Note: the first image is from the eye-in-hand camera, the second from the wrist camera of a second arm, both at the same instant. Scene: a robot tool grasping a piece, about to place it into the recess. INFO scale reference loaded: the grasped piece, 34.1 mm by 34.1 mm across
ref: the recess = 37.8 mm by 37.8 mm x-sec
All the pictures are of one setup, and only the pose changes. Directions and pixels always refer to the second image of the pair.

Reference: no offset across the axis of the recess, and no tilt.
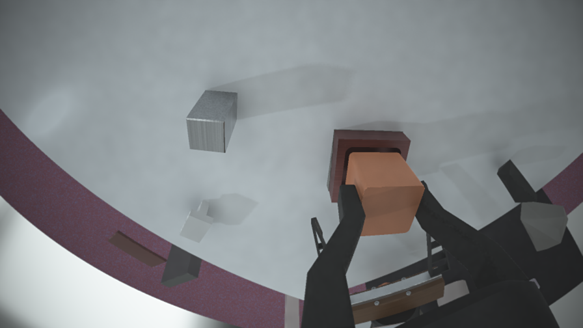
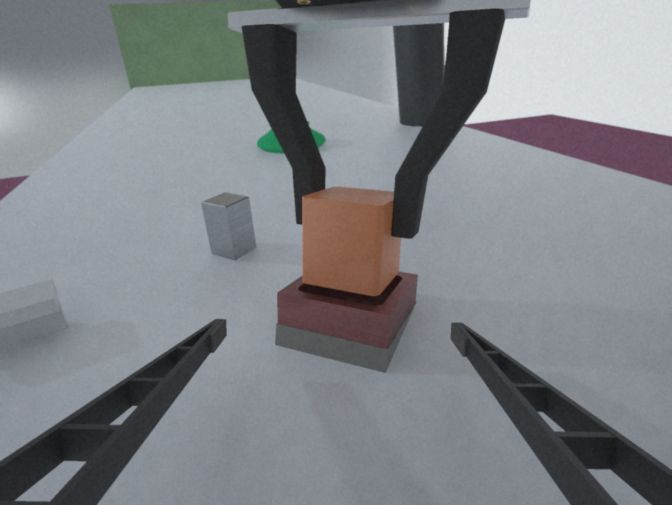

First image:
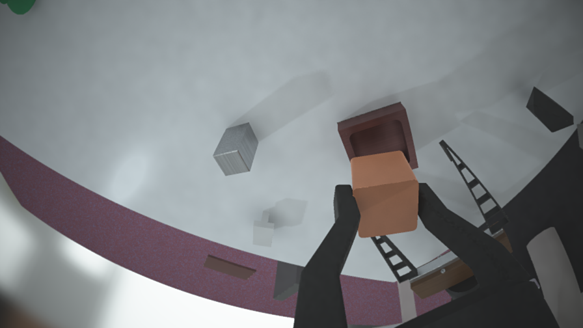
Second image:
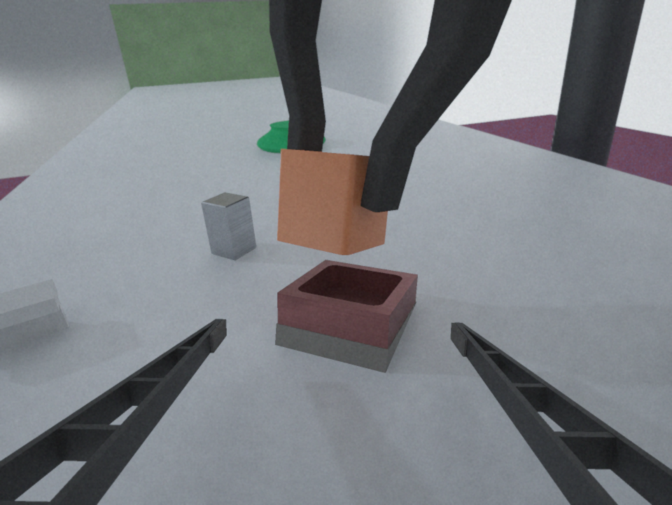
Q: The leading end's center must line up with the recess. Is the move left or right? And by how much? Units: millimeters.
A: 9.2 mm right
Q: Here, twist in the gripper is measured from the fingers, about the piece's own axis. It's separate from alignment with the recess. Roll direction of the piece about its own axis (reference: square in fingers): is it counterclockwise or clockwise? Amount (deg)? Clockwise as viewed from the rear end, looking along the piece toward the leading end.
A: 15° counterclockwise
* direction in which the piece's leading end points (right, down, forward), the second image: [-0.08, 0.97, 0.23]

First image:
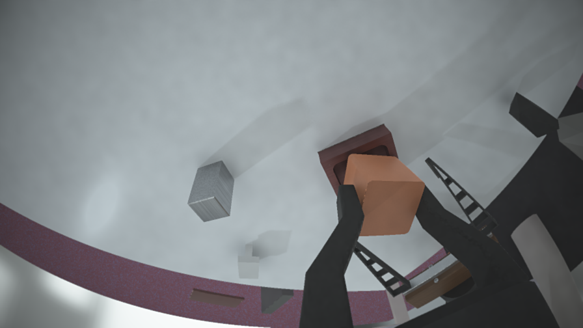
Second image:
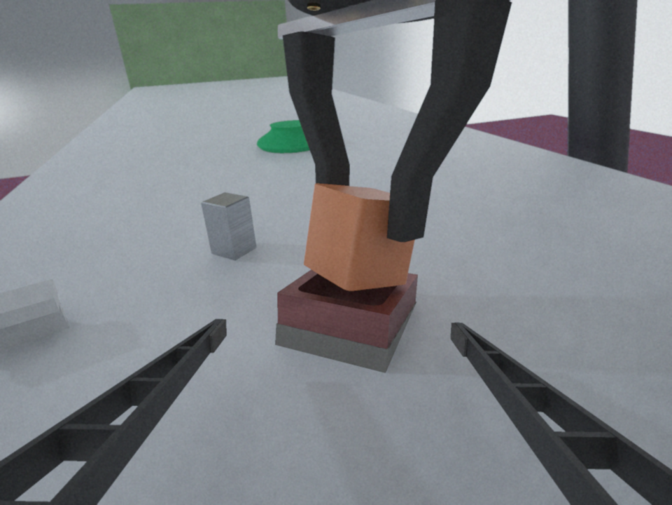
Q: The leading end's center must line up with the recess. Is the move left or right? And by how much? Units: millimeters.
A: 0.6 mm left
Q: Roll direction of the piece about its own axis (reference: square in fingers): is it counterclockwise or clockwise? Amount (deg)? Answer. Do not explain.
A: 4° clockwise
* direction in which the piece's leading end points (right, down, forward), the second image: [-0.15, 0.96, 0.25]

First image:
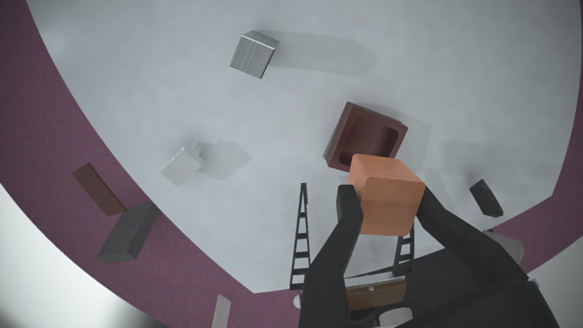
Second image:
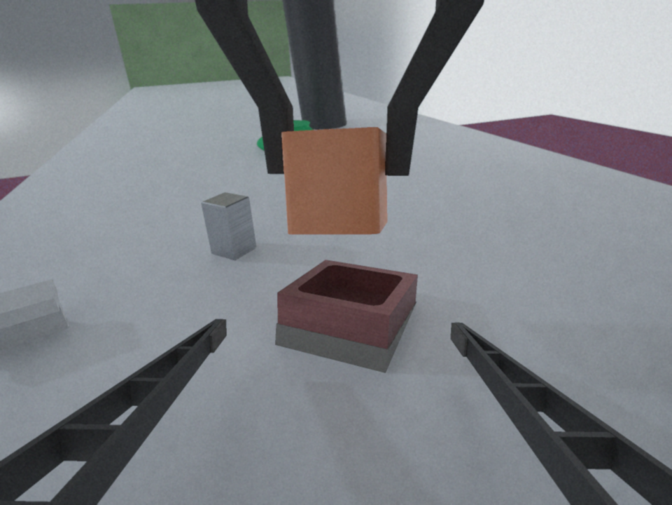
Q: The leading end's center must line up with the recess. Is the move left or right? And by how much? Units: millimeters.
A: 5.6 mm right
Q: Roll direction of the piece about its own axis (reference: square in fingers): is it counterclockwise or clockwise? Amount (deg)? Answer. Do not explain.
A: 6° clockwise
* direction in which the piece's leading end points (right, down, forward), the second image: [0.04, 0.98, 0.20]
